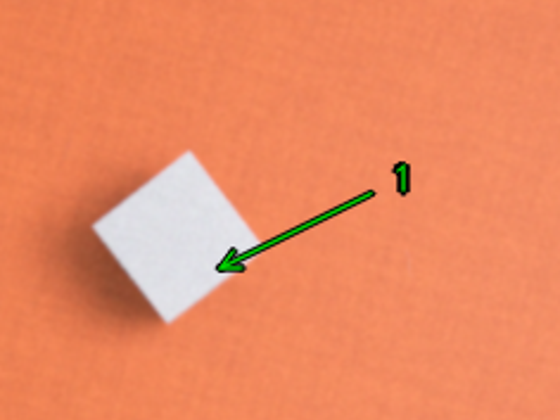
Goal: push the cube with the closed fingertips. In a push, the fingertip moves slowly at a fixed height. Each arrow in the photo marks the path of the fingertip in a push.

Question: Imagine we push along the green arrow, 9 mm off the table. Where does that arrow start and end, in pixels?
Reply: From [371, 193] to [220, 267]

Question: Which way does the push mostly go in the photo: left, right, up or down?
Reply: left

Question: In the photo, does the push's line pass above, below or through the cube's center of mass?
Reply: Below it

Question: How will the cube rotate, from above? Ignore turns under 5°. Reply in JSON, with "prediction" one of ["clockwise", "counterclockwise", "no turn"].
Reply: {"prediction": "clockwise"}
